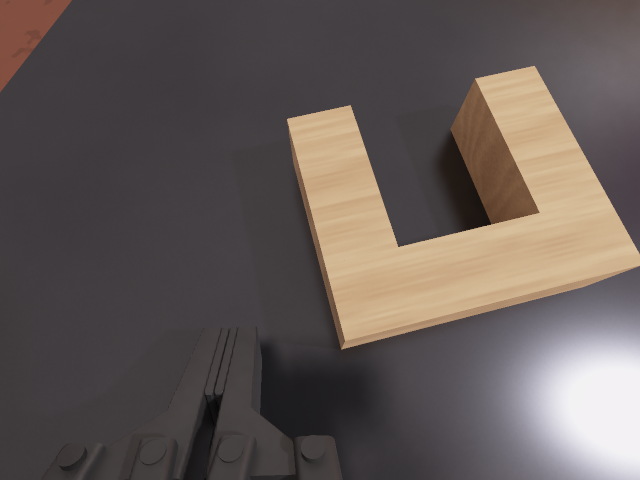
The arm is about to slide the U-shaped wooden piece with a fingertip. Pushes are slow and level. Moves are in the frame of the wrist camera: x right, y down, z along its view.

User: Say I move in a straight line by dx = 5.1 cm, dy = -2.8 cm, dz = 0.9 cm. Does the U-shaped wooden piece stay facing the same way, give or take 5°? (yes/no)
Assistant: yes

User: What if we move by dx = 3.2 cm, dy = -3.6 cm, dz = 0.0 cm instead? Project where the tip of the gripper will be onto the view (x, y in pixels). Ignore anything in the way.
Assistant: (350, 211)

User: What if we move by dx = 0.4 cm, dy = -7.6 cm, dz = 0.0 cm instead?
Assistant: (249, 63)

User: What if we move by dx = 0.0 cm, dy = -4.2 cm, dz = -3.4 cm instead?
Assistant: (193, 164)
